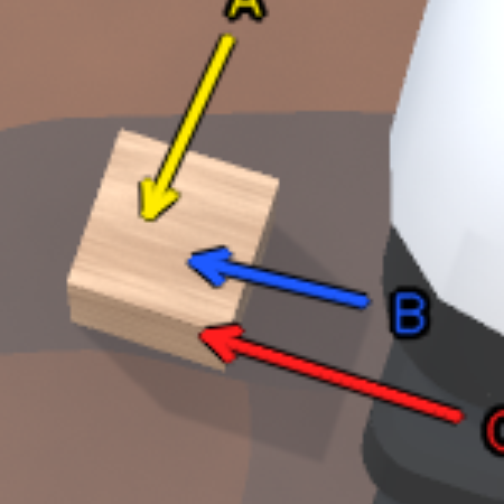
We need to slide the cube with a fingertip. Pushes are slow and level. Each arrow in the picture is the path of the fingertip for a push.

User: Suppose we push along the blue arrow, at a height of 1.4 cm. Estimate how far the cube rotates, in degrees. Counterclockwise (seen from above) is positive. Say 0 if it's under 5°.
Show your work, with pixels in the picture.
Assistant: The push goes from [363, 301] to [195, 260].
In the picture, it goes mostly left.
The center of mass is at [173, 252].
The push's line passes through the center of mass.
Pushing left, through the center of mass, slides it with almost no turn.
Answer: 0
